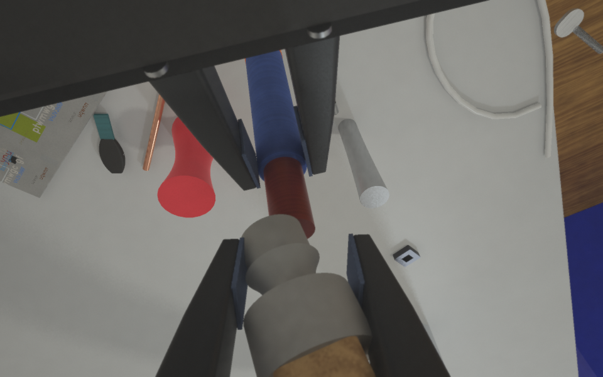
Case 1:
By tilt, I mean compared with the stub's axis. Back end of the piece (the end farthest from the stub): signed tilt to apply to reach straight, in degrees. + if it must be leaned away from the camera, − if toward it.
4.5°

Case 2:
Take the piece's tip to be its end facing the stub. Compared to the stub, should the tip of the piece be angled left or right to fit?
Right.

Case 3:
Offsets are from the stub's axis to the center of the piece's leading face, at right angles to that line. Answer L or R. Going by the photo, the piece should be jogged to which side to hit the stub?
R

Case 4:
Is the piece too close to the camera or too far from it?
Too close
